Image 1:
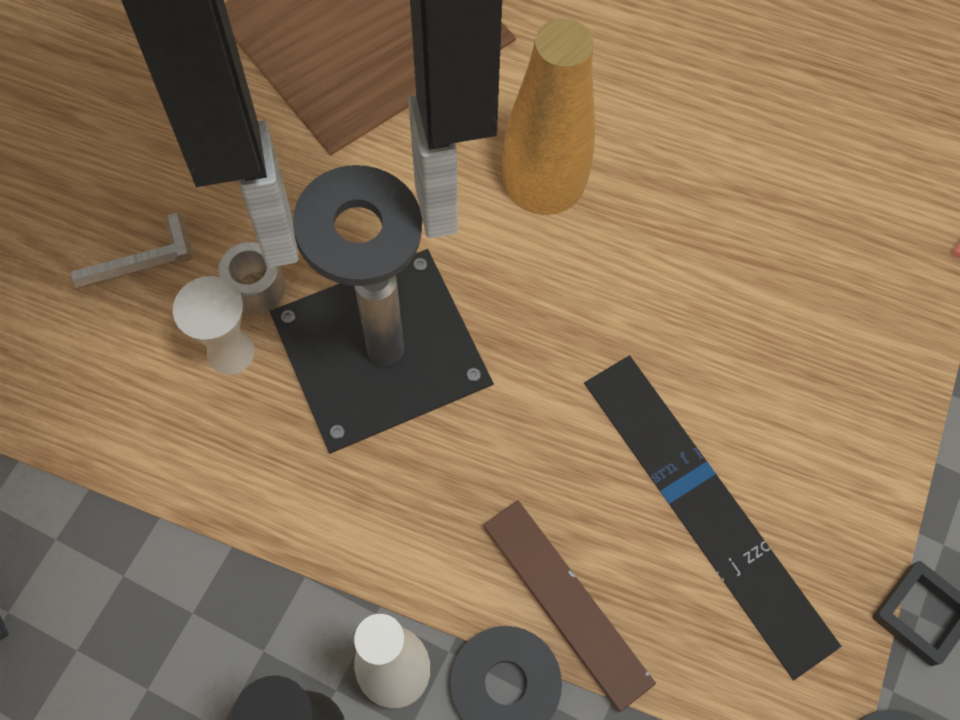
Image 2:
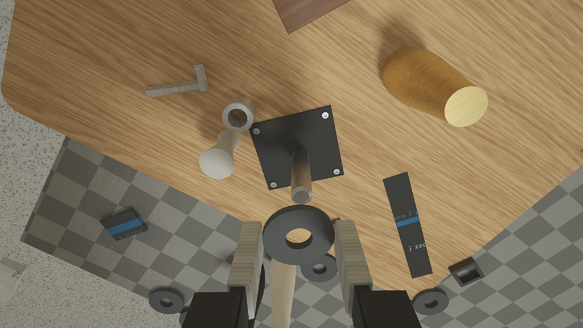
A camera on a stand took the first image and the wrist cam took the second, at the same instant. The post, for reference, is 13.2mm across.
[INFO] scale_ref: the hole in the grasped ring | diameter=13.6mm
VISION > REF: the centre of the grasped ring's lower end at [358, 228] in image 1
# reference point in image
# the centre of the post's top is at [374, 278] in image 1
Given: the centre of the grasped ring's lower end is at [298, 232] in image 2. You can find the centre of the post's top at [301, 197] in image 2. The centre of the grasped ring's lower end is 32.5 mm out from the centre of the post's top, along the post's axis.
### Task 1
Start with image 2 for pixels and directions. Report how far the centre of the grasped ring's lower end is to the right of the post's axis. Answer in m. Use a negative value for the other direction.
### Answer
-0.0025
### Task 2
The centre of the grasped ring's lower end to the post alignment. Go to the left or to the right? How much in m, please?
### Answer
0.0025 m right
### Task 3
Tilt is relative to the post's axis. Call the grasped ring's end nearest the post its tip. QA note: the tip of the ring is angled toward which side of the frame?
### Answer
Left
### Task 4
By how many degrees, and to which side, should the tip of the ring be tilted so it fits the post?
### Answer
5° to the right
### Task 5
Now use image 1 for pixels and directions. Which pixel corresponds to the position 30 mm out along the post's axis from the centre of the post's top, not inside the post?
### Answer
[367, 232]
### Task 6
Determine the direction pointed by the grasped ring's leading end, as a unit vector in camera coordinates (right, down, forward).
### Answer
[-0.11, 0.36, 0.92]
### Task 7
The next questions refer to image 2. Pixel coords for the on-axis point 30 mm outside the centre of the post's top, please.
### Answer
[302, 229]
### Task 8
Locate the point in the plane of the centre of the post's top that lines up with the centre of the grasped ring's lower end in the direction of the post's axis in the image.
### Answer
[297, 196]
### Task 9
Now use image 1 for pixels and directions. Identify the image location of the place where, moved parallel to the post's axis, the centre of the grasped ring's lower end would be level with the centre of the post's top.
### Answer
[366, 278]
